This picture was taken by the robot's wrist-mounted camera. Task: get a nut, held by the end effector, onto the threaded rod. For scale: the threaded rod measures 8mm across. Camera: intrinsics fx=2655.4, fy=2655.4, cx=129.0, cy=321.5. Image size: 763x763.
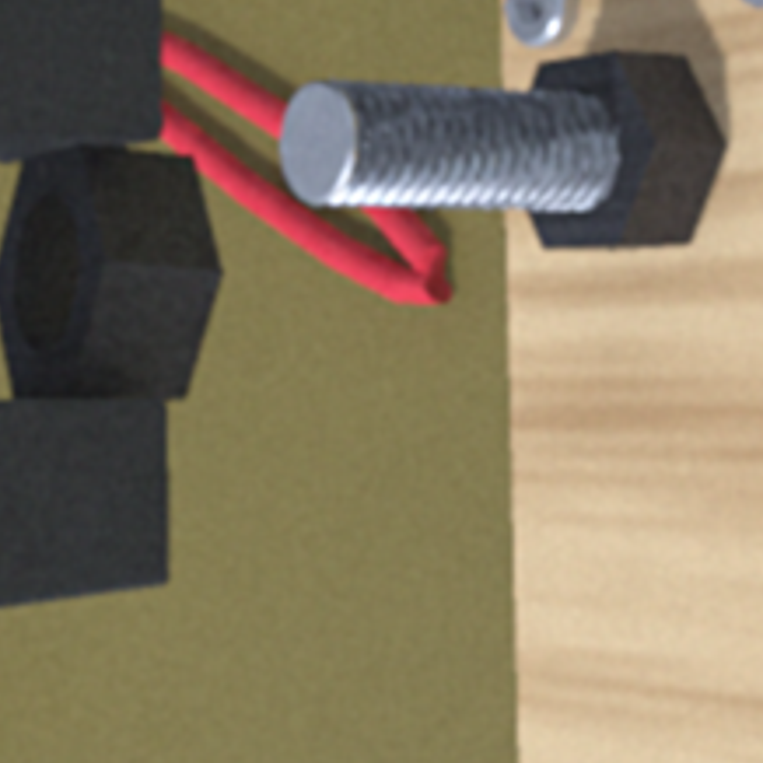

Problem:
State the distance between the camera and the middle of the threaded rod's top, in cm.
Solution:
16.6 cm

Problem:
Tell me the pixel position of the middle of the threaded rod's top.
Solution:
[314, 141]

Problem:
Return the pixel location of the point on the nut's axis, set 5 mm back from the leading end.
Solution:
[76, 275]

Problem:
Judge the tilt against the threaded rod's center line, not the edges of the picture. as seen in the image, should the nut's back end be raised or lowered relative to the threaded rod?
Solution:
it should be lowered.

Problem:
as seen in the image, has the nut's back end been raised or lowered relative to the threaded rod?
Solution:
it's been raised.

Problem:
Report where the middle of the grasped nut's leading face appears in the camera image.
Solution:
[161, 283]

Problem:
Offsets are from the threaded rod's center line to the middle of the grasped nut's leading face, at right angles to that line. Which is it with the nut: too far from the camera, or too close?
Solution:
Too close to the camera, 15 mm.

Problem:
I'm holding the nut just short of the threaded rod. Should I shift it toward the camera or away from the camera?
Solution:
I should shift it away from the camera.

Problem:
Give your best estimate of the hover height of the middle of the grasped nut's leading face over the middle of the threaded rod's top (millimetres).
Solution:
21 mm

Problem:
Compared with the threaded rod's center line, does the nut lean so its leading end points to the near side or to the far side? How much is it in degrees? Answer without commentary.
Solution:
near side, 7 degrees

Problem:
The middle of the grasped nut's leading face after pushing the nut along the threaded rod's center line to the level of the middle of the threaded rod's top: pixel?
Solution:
[472, 283]
